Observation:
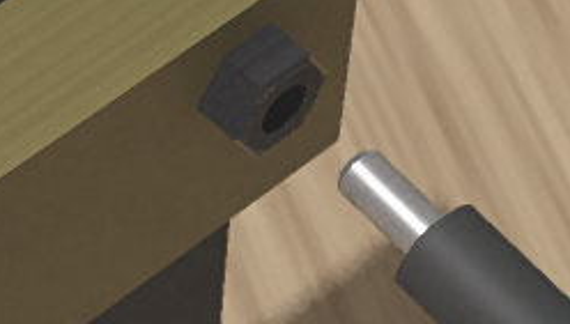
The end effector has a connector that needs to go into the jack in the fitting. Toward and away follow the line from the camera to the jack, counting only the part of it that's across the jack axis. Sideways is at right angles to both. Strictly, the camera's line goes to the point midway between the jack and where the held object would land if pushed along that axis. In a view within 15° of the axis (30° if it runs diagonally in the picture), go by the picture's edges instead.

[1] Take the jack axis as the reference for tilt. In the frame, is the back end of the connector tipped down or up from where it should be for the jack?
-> down
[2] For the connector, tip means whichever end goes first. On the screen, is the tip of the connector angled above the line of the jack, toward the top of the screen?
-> Yes
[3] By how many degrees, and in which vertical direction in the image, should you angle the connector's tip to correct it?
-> 3° down
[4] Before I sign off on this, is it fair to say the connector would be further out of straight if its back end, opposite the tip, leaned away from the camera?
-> Yes
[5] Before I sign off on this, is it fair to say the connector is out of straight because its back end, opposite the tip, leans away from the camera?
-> Yes
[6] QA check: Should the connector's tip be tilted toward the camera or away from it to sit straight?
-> The tip should be tilted 5° away from the camera.
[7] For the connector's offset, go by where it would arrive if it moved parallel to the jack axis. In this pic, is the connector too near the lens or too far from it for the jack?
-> Too far
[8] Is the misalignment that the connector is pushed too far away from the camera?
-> Yes
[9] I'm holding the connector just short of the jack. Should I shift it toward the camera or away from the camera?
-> I should shift it toward the camera.
